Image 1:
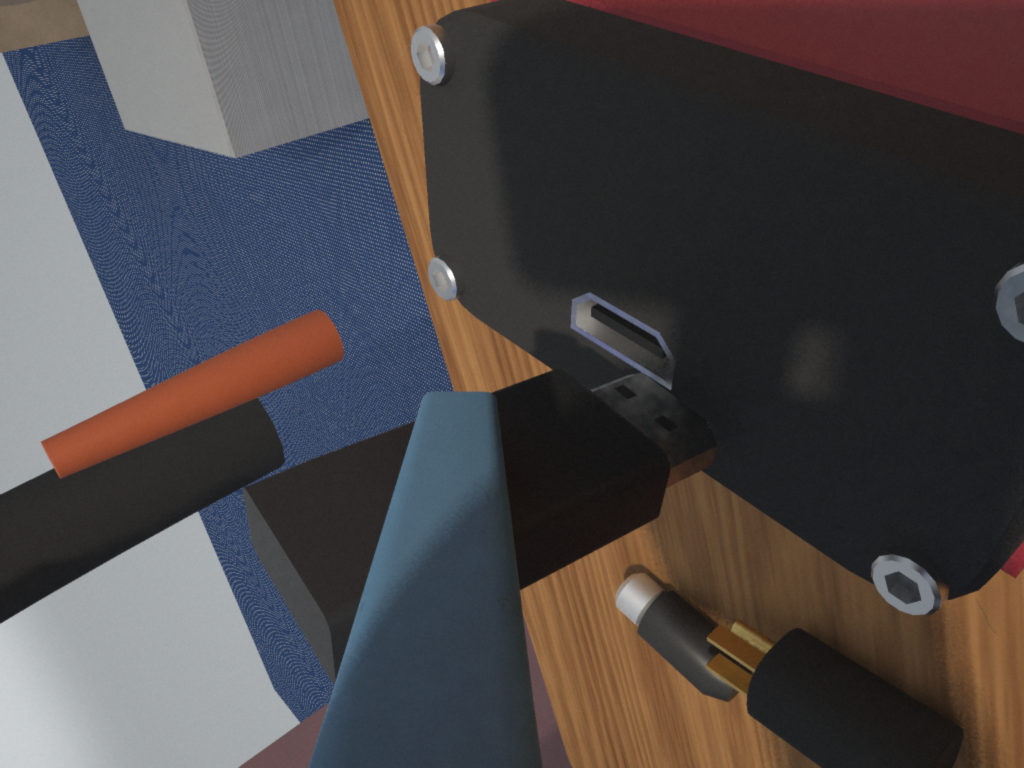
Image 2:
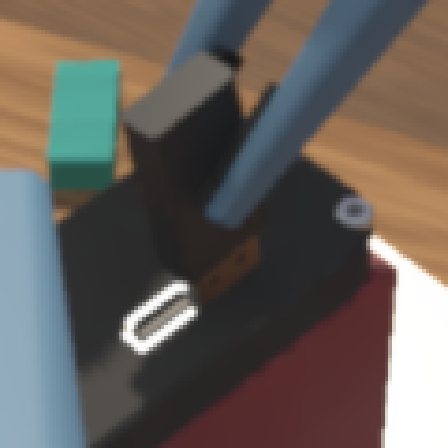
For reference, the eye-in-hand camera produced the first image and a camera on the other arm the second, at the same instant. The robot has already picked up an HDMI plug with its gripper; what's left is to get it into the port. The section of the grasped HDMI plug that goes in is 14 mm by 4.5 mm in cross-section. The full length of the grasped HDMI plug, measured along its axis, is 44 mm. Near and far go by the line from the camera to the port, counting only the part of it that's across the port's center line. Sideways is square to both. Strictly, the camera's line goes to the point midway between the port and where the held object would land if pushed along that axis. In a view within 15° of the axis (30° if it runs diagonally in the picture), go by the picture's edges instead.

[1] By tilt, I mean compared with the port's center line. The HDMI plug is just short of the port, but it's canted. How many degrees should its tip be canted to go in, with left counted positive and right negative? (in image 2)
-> +8°
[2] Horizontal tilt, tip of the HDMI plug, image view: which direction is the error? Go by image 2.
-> Right
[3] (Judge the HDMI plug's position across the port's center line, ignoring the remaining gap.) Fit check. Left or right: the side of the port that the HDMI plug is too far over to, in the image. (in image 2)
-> Right
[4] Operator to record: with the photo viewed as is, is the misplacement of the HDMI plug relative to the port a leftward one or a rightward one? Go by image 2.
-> Rightward
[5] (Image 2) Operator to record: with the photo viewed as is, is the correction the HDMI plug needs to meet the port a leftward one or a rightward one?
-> Leftward
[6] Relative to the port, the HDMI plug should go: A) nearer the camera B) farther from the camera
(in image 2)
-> A
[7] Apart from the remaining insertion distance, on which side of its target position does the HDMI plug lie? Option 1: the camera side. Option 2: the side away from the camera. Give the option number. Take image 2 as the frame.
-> 2
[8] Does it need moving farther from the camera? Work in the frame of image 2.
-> No.
